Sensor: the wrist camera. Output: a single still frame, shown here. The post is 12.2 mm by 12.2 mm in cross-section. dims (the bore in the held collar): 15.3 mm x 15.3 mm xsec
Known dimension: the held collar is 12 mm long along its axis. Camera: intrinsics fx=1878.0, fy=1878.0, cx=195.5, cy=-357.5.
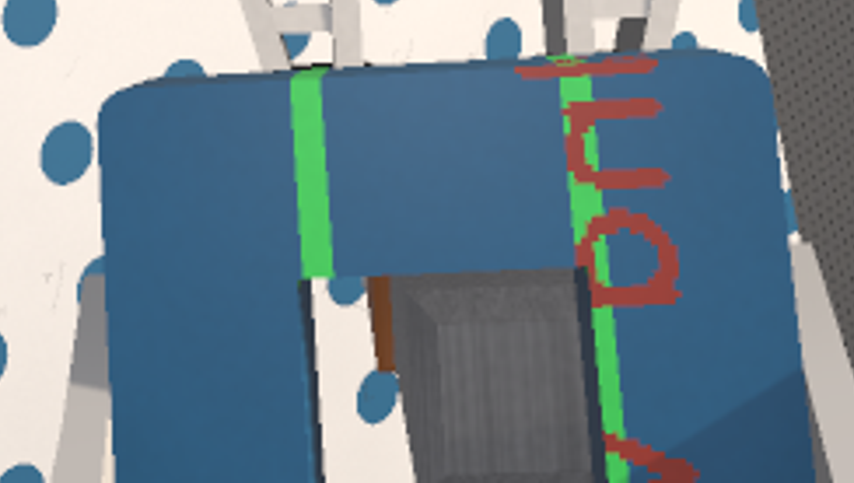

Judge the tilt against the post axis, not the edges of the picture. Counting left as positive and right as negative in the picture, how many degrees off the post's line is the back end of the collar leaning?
2°
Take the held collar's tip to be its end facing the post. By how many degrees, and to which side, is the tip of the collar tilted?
2° to the right
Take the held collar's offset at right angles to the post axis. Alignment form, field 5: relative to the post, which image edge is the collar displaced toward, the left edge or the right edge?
Left edge
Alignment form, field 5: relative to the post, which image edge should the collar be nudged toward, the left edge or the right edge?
Right edge
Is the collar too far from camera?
No
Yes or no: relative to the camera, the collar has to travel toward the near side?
No
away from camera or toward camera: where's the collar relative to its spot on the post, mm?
toward camera, 3.4 mm
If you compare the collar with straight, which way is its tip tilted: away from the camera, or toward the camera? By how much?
Away from the camera, 4 degrees
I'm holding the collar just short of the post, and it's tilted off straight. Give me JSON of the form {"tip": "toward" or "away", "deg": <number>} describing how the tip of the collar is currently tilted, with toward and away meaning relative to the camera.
{"tip": "away", "deg": 4}
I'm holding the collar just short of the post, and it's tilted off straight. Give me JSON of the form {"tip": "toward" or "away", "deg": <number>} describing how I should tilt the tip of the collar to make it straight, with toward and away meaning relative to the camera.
{"tip": "toward", "deg": 4}
